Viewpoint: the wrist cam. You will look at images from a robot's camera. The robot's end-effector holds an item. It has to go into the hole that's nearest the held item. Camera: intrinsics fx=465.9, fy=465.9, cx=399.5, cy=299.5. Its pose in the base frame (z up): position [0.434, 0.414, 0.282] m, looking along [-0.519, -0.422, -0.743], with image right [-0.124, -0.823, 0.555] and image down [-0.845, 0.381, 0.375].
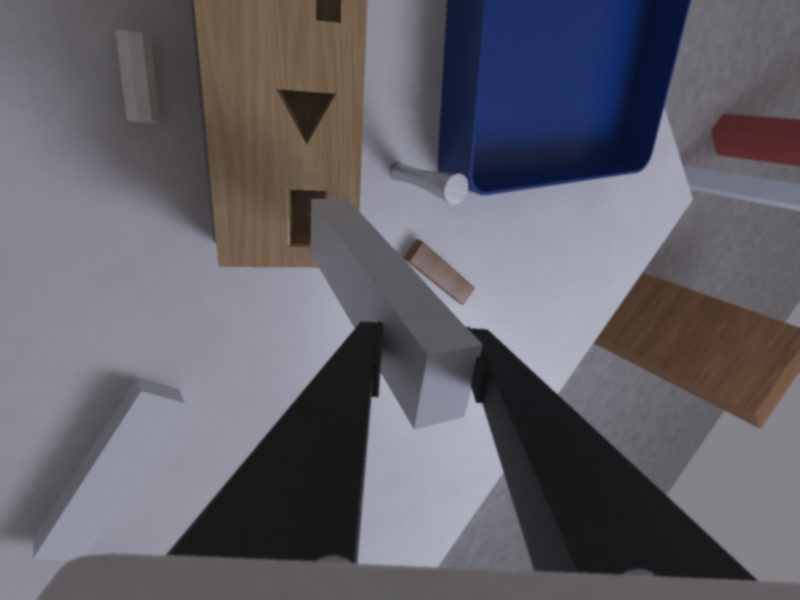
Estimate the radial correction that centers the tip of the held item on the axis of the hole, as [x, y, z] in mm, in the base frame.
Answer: [2.1, 8.8, -4.0]

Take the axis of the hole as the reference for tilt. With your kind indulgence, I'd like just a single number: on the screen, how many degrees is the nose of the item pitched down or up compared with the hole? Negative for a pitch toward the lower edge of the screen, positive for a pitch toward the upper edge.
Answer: +8°

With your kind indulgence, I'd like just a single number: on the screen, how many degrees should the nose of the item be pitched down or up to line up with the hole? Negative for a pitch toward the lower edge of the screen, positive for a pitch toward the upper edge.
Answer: -8°

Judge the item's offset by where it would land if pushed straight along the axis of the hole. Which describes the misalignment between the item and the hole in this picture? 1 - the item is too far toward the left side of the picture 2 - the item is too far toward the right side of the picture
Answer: 2

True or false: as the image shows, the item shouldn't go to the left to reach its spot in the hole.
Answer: False

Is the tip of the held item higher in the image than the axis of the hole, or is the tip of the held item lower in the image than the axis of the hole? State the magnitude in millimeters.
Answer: lower, 1 mm

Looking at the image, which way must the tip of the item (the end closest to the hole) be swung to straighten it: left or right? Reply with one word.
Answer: right

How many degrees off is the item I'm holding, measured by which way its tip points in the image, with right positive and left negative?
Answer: -14°

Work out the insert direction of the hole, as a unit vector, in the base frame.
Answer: [-0.10, -0.39, -0.91]

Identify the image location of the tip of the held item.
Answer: (328, 226)

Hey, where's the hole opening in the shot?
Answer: (307, 218)

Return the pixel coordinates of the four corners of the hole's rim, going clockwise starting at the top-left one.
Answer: (288, 189), (325, 191), (325, 245), (289, 245)

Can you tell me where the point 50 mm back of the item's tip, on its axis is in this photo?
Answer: (364, 275)

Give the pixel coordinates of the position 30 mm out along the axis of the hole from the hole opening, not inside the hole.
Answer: (306, 236)

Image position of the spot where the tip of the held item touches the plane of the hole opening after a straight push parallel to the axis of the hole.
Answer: (327, 219)

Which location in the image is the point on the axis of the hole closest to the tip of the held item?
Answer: (307, 225)
